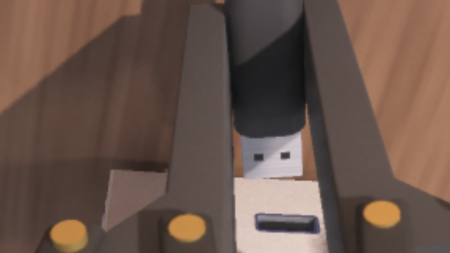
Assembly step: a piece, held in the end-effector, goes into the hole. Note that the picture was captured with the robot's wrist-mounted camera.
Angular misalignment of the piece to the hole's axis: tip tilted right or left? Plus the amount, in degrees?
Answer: 8 degrees right
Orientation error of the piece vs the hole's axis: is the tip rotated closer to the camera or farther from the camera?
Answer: farther
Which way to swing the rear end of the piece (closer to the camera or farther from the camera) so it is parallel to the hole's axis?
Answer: farther
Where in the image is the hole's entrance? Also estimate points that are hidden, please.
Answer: (287, 223)
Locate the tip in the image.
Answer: (272, 171)
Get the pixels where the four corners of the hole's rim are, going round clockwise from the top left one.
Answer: (257, 215), (314, 217), (317, 231), (259, 229)
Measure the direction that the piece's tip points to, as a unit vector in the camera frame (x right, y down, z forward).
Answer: [0.03, 0.87, 0.48]
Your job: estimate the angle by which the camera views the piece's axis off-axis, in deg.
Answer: 51
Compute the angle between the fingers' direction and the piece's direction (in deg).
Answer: 90
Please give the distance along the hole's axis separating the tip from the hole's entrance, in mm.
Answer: 12.5
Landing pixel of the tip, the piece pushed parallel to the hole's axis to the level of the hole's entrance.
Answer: (266, 219)
